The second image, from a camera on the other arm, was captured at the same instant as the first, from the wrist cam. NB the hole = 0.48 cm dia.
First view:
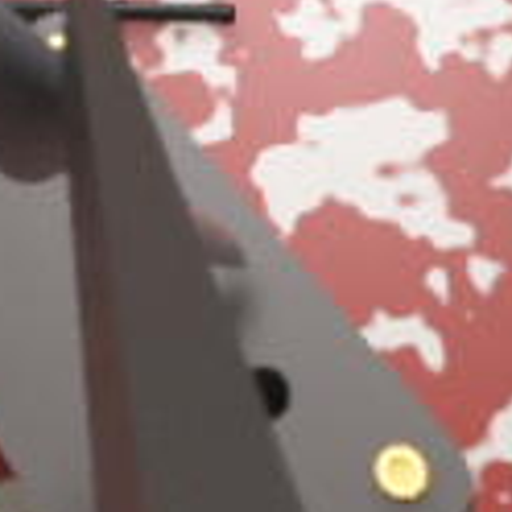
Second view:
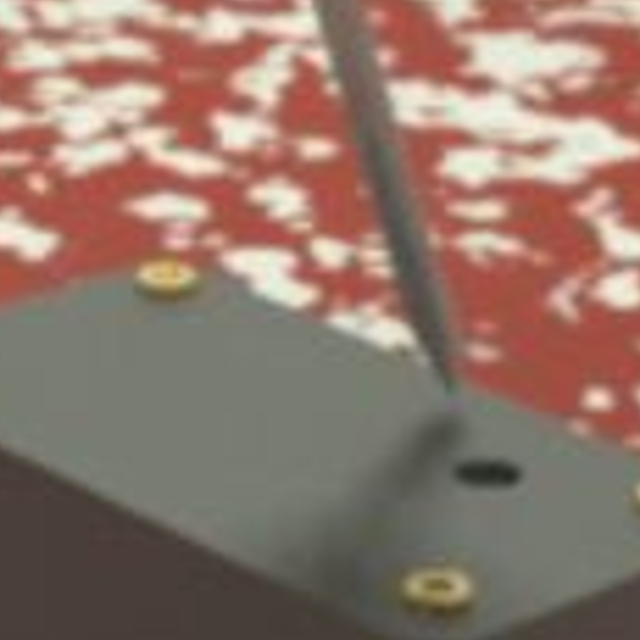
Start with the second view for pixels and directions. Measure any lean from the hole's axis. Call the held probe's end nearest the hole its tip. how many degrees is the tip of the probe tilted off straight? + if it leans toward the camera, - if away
-4°
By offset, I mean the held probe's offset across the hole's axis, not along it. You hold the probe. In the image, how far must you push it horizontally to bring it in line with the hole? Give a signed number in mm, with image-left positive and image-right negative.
-2.8 mm
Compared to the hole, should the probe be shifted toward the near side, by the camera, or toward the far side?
Toward the near side, 11.3 mm.
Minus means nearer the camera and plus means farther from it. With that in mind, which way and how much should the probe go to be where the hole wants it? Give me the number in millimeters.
-11.3 mm
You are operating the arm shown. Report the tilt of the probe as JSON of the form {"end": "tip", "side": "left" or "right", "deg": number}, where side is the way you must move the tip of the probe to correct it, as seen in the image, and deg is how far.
{"end": "tip", "side": "left", "deg": 17}
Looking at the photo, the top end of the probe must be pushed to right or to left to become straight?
right
